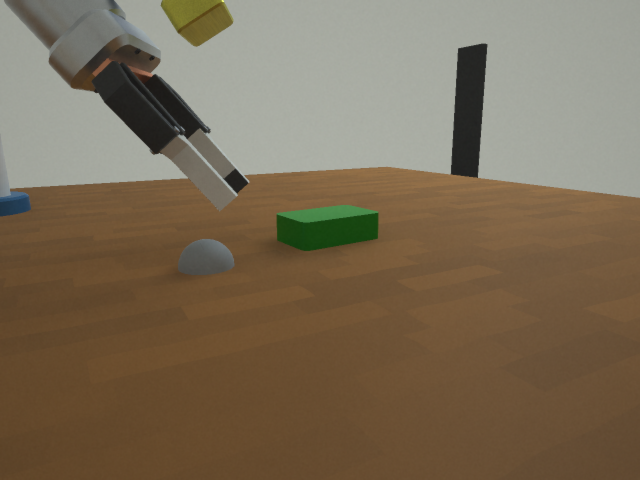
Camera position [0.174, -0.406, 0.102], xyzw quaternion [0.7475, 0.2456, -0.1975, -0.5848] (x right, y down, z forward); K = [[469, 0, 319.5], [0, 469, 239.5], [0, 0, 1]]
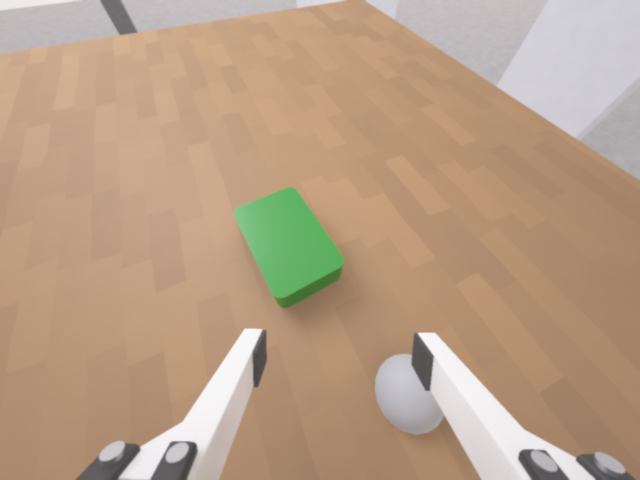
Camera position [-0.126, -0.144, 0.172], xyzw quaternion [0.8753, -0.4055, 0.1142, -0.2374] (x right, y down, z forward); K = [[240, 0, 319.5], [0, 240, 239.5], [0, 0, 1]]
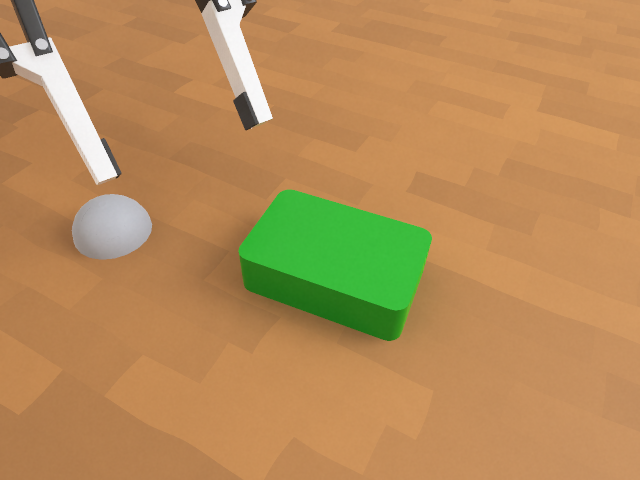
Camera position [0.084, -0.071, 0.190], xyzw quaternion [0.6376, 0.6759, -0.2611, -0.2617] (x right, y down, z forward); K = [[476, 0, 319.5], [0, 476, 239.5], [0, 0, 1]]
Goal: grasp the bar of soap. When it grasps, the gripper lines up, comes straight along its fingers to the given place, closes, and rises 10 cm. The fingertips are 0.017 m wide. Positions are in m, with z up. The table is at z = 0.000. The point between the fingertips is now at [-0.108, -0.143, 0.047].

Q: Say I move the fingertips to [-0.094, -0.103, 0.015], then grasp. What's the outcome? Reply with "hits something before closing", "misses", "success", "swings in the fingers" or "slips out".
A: slips out

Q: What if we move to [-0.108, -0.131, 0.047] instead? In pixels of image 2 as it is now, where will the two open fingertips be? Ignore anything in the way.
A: [250, 328] and [390, 331]

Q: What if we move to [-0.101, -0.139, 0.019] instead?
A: [280, 337] and [397, 340]

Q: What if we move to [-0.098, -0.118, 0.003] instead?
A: [264, 315] and [366, 317]

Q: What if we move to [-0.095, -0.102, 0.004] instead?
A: [252, 297] and [350, 299]
